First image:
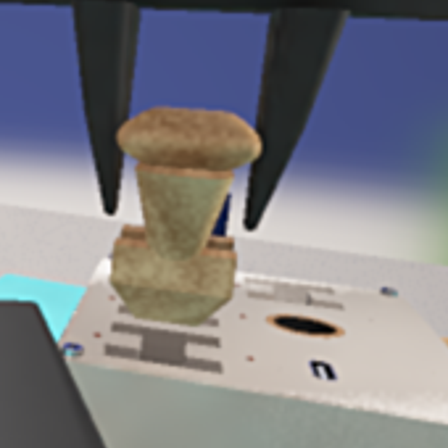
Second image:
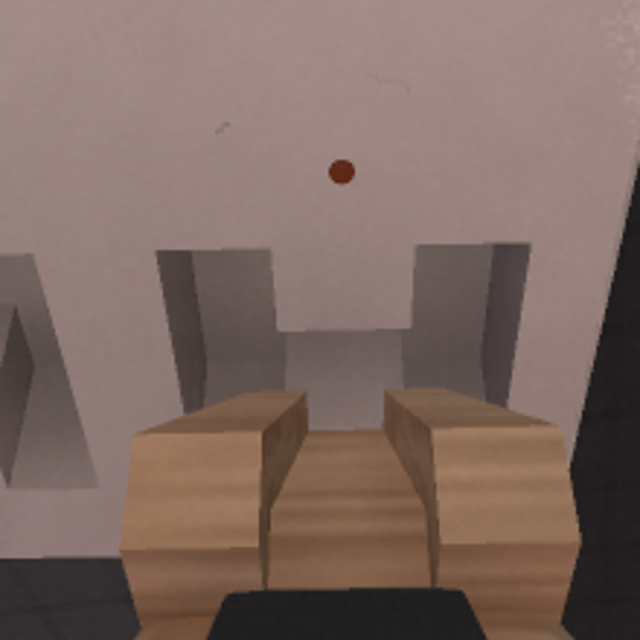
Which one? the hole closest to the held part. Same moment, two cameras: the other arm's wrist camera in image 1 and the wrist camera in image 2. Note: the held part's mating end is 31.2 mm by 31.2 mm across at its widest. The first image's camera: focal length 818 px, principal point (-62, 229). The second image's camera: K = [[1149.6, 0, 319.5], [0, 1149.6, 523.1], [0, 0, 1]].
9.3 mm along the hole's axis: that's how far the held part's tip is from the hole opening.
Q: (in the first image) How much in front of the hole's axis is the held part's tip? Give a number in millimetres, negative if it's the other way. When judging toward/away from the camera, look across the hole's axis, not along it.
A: 0.0
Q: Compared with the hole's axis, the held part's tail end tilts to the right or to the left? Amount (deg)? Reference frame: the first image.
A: 0 degrees
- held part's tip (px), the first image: (166, 314)
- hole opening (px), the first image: (163, 345)
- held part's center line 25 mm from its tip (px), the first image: (177, 227)
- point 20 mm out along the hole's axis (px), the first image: (171, 277)
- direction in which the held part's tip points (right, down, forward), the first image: [-0.06, 0.98, 0.21]
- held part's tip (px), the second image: (346, 454)
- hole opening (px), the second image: (344, 379)
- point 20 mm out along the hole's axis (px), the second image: (348, 551)
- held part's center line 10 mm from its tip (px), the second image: (348, 544)
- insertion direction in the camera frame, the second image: [0.00, -0.80, 0.60]
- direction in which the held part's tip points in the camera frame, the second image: [0.00, -0.80, 0.60]
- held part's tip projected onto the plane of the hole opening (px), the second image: (344, 379)
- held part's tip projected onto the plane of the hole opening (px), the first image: (163, 345)
